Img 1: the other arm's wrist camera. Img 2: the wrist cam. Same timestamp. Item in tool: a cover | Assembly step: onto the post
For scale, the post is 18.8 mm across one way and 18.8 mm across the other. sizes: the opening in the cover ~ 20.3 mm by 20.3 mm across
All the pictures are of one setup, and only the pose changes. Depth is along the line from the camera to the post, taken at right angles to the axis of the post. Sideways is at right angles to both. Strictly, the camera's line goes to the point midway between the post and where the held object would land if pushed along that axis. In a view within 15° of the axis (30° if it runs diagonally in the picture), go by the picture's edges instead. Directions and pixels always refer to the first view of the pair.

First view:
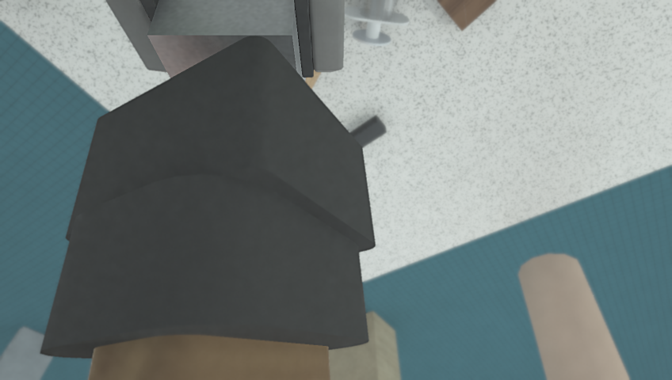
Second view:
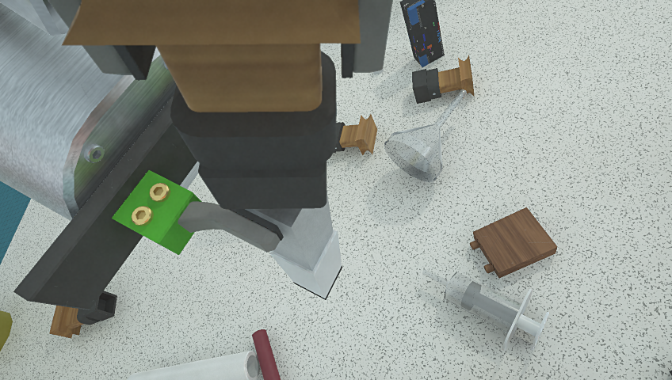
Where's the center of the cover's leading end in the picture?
[243, 137]

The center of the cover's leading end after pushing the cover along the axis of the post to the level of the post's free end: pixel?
[250, 86]

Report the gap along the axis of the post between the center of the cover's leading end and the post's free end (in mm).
9.4 mm

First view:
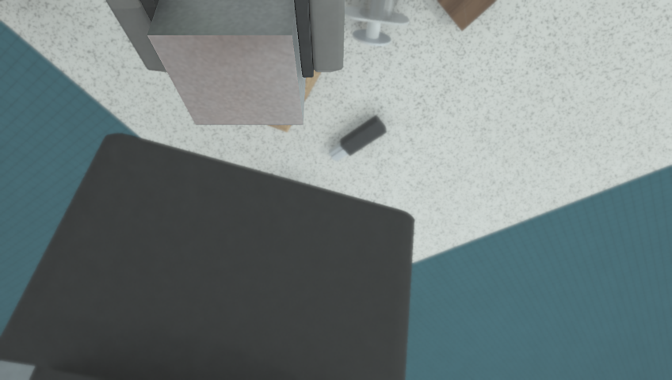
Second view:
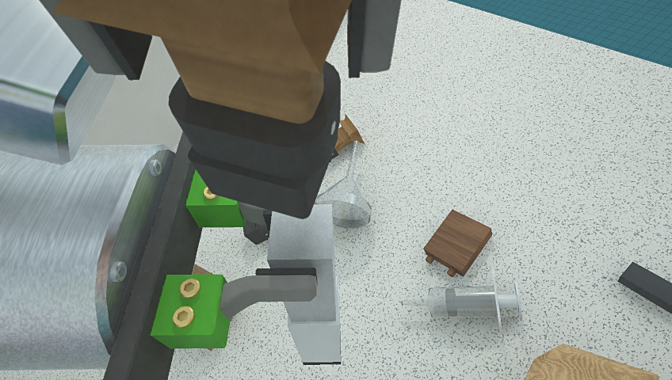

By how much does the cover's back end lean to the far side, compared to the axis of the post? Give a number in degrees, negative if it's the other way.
3

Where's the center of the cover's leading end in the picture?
[257, 224]

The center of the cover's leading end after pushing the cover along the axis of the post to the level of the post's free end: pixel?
[274, 64]

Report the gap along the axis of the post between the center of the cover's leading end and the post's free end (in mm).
24.4 mm

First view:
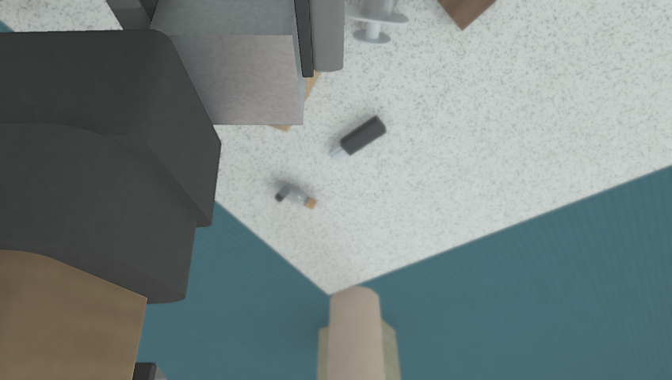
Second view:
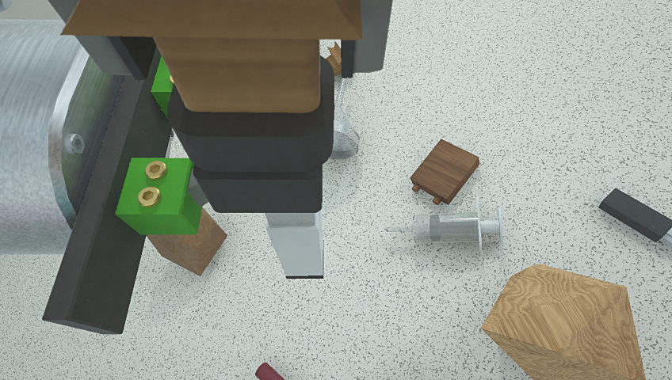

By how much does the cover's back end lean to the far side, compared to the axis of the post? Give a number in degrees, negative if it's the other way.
0

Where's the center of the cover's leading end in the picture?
[114, 101]

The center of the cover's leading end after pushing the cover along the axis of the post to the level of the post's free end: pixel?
[117, 91]

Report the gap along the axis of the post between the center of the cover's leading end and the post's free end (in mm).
2.0 mm

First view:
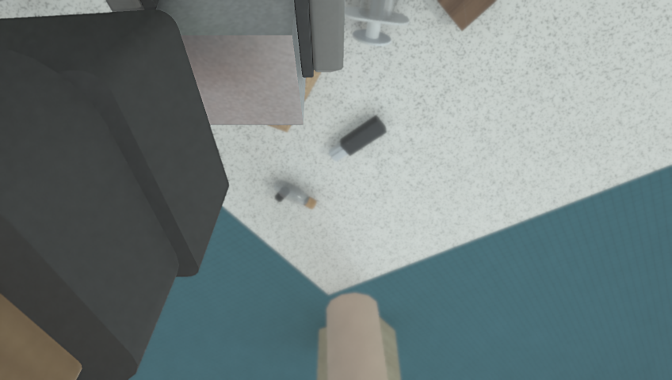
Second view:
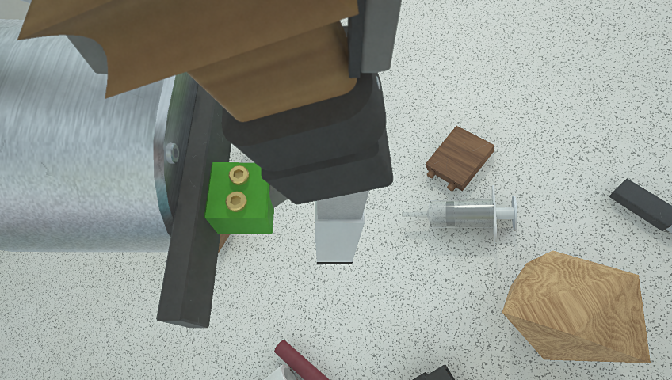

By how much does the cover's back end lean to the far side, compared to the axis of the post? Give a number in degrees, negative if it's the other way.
-18

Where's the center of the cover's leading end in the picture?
[110, 119]

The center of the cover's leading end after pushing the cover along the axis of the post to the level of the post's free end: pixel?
[128, 69]

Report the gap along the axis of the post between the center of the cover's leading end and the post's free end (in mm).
9.1 mm
